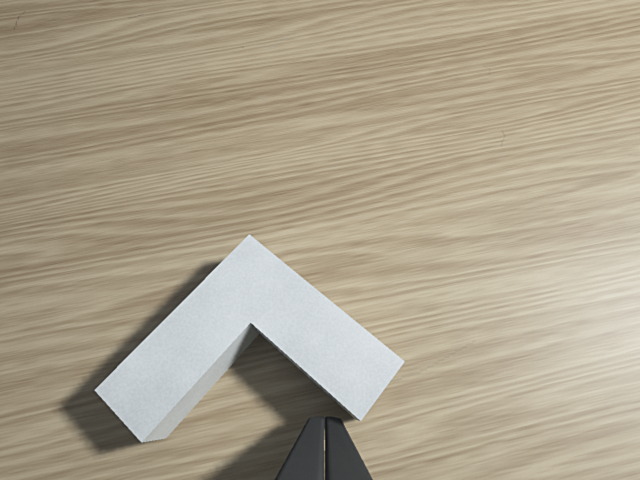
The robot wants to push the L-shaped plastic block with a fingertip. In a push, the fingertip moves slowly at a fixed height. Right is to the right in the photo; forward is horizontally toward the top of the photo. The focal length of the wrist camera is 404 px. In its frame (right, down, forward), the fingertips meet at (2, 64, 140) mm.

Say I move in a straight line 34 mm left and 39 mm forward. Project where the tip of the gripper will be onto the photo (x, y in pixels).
(236, 312)

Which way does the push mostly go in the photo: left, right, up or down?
up

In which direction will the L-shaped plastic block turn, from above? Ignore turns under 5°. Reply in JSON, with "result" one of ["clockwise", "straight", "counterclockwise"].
{"result": "straight"}
